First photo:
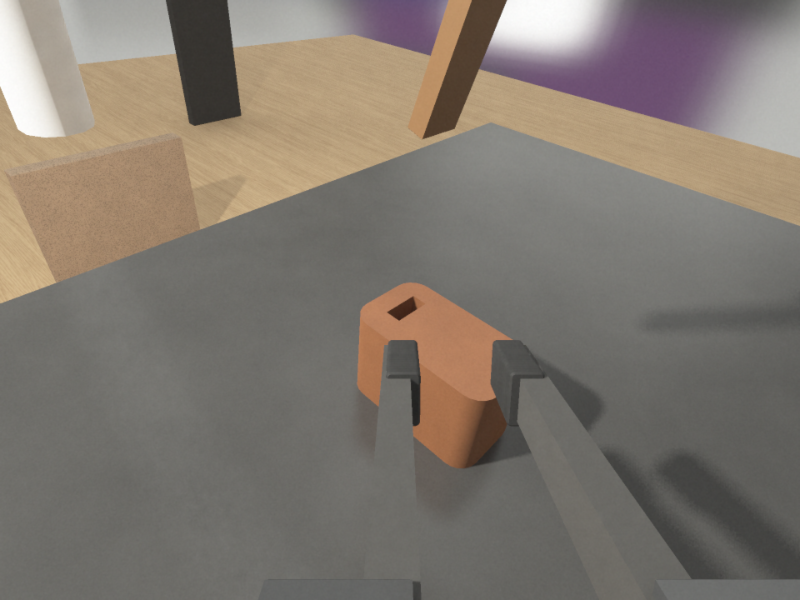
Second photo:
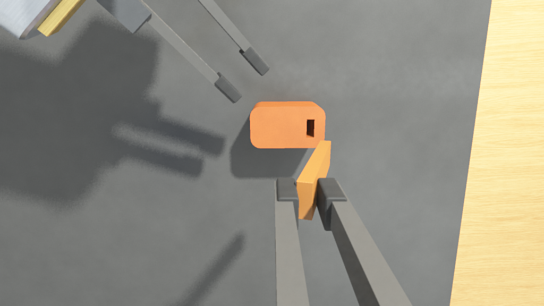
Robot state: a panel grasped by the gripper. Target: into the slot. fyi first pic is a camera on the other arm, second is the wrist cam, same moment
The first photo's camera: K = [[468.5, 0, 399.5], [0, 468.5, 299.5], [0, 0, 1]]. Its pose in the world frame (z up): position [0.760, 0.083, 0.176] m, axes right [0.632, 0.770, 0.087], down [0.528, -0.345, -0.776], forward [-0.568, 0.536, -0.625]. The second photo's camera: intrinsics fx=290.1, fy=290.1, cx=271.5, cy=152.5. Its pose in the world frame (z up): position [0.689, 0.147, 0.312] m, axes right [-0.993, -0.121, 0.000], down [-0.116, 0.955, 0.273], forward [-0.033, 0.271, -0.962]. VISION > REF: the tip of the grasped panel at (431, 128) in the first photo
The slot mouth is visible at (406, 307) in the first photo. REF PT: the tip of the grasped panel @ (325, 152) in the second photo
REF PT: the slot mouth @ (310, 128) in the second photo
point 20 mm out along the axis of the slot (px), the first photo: (411, 270)
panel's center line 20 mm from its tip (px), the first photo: (452, 71)
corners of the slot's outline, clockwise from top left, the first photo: (386, 312), (413, 295), (425, 303), (399, 320)
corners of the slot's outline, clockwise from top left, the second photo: (306, 119), (314, 119), (314, 137), (306, 137)
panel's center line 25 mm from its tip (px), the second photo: (320, 163)
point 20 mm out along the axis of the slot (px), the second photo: (313, 132)
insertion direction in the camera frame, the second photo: [0.00, -0.27, 0.96]
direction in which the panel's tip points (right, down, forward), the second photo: [0.28, -0.25, 0.93]
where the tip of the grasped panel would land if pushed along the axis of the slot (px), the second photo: (310, 130)
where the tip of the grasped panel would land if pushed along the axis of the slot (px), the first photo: (408, 306)
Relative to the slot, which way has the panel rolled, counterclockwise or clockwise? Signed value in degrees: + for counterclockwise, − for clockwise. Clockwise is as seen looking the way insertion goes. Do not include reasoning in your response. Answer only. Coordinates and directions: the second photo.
0
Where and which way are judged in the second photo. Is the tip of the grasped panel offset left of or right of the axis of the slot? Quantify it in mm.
0 mm
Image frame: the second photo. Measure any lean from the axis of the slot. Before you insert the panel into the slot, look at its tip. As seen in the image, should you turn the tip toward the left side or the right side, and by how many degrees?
The left side, 16 degrees
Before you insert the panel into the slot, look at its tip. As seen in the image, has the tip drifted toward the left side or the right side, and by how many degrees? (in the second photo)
The right side, 16 degrees
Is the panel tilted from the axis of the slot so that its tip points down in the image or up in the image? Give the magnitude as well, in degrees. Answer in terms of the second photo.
1 degree down
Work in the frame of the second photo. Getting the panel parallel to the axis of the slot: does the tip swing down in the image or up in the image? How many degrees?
1 degree up
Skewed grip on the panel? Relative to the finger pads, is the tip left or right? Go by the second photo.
right
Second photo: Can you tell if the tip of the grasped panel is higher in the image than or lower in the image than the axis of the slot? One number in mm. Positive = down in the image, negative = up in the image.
+1
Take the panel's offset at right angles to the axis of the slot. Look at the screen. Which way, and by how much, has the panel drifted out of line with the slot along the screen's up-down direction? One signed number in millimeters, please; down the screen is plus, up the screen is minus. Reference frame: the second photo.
+1 mm
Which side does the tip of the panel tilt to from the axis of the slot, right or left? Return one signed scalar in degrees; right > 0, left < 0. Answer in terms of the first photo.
-12
